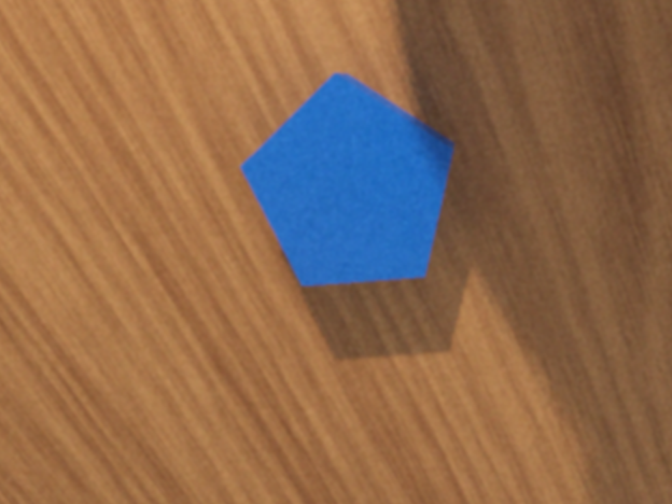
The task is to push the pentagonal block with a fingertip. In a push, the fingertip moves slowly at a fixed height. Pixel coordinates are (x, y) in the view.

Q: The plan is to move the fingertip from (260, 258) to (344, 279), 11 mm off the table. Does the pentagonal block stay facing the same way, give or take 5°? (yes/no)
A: no
